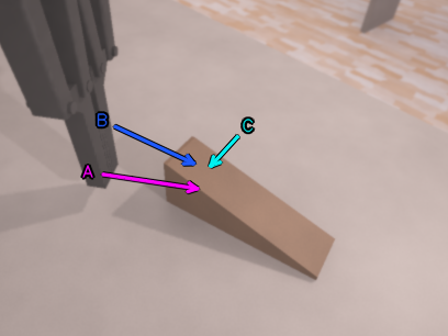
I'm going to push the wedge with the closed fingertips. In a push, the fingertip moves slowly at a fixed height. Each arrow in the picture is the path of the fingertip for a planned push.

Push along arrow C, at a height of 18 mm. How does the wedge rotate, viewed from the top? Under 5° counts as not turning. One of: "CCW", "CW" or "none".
CCW
